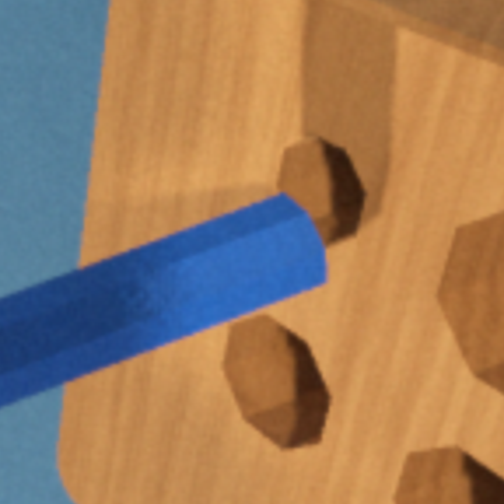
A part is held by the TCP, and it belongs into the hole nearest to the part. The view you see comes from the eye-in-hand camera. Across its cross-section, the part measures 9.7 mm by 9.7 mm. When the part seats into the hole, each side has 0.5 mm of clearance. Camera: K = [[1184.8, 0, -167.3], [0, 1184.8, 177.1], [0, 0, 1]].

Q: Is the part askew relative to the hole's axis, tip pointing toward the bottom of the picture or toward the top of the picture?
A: Up
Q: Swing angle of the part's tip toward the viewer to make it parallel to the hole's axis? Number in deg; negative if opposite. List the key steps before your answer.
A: If it were straight, the part would be seen about 47° from end-on
It's seen about 65° from end-on
Its tail end leans 65 - 47 = 18° away from the viewer, so its tip points toward the viewer
=> -18
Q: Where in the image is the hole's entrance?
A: [316, 190]
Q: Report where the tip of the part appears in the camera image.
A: [296, 241]
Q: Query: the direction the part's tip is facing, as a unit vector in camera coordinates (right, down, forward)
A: [0.94, -0.33, 0.10]
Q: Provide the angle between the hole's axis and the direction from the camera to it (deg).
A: 45
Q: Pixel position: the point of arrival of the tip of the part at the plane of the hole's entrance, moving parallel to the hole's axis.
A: [331, 229]
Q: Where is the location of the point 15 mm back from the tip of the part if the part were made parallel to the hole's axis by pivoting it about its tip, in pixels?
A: [180, 278]
